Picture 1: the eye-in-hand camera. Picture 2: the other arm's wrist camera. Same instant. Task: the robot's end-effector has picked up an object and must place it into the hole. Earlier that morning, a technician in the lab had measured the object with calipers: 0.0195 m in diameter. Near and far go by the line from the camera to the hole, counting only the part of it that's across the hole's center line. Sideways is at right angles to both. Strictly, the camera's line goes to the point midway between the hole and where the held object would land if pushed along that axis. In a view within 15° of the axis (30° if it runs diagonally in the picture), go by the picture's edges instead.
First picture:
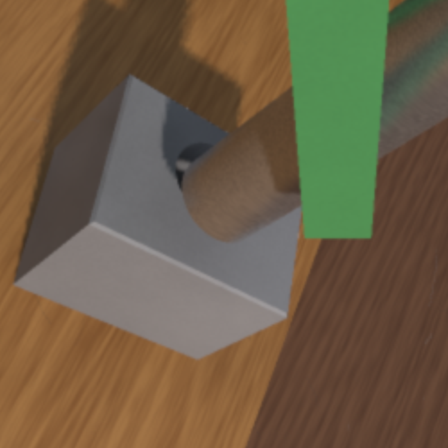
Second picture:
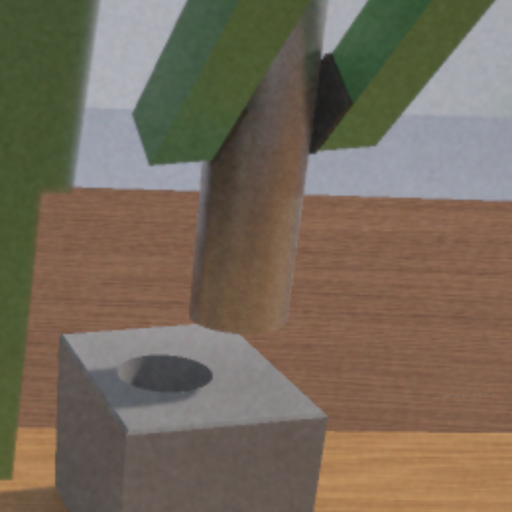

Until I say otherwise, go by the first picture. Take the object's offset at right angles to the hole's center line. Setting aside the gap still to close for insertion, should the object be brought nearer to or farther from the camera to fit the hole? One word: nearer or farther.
farther

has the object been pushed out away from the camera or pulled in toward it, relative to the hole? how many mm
pulled in toward the camera, 13.0 mm

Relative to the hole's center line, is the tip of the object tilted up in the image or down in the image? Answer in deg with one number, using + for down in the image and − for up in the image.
0.0
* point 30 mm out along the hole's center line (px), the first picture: (293, 124)

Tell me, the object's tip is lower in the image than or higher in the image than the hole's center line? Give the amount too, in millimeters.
4.2 mm lower

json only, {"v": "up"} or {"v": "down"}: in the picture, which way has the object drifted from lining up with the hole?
{"v": "down"}
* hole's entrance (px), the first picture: (212, 182)
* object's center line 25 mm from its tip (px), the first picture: (295, 149)
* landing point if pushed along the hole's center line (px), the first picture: (188, 221)
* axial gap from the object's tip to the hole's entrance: 12.8 mm

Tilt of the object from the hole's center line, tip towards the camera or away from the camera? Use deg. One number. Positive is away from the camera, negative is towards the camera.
0.0
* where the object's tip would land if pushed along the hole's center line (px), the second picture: (231, 375)
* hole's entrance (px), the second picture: (164, 372)
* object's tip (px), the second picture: (237, 316)
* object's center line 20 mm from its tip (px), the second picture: (248, 218)
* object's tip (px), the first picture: (221, 199)
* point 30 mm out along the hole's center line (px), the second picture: (175, 231)
